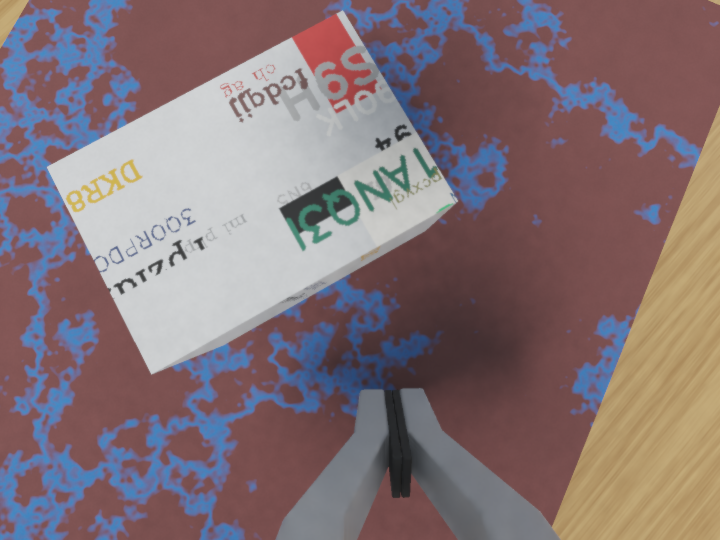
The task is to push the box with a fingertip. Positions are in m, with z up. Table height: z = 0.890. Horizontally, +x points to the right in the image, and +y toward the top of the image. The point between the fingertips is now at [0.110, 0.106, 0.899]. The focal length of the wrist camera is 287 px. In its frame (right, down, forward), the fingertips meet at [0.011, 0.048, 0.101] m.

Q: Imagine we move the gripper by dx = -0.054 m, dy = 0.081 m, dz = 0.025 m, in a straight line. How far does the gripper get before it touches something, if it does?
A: About 0.040 m

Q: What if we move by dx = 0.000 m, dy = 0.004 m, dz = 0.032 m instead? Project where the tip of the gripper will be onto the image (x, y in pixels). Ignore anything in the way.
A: [405, 441]

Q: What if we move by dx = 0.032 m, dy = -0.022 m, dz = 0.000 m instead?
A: [485, 474]
